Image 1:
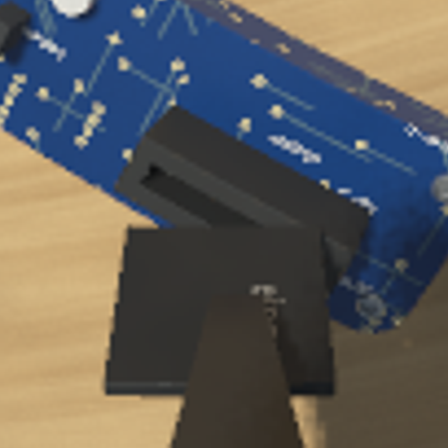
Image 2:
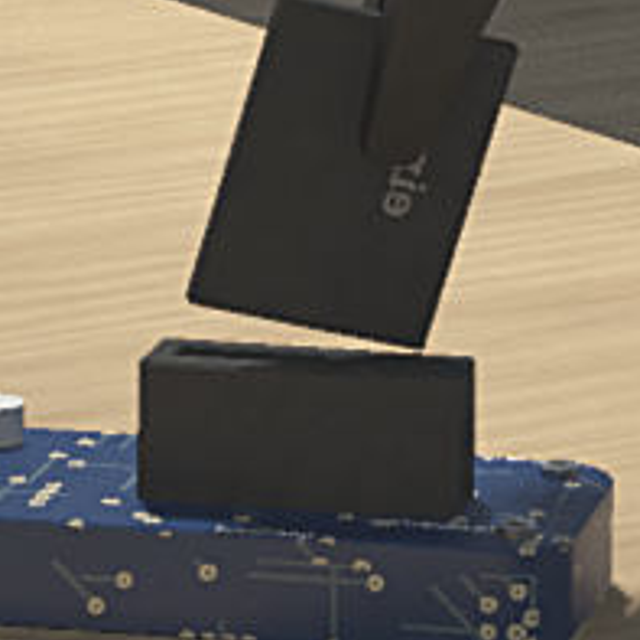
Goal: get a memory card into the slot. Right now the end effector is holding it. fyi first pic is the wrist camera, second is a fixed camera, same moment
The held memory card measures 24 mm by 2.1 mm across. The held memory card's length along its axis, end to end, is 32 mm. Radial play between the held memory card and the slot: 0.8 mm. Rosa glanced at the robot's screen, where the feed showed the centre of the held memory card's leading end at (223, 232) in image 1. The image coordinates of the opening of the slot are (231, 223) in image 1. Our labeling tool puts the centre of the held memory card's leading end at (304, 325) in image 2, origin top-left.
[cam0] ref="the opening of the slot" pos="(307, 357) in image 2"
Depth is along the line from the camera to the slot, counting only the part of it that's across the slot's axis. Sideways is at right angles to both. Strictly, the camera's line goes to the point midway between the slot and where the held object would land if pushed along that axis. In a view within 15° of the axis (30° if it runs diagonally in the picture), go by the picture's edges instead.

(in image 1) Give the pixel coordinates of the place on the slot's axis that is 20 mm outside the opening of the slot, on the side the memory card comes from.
(186, 291)
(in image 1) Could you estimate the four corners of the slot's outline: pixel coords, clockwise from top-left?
(151, 164), (325, 260), (312, 280), (140, 185)
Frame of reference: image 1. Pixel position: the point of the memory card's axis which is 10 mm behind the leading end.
(222, 276)
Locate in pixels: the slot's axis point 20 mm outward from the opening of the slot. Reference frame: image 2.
(309, 155)
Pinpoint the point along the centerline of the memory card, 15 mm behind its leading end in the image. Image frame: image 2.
(349, 182)
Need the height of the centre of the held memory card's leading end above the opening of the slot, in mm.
3.2 mm
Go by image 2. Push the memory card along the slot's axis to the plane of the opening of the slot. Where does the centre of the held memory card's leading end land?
(304, 357)
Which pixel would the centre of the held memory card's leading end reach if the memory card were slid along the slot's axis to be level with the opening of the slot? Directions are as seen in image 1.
(229, 222)
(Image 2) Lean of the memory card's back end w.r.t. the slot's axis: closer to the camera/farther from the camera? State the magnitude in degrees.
Closer, 5°
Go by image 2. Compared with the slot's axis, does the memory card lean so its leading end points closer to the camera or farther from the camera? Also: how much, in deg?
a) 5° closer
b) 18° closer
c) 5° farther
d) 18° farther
c
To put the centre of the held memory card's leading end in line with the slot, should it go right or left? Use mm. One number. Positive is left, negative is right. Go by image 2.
-0.3
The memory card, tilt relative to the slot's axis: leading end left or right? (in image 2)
Left
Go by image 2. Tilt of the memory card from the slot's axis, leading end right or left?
Left
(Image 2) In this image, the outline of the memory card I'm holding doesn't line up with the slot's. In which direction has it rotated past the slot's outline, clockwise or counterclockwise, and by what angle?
Counterclockwise, 26°.
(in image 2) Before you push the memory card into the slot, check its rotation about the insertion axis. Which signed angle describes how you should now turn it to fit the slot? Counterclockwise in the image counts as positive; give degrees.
-26°
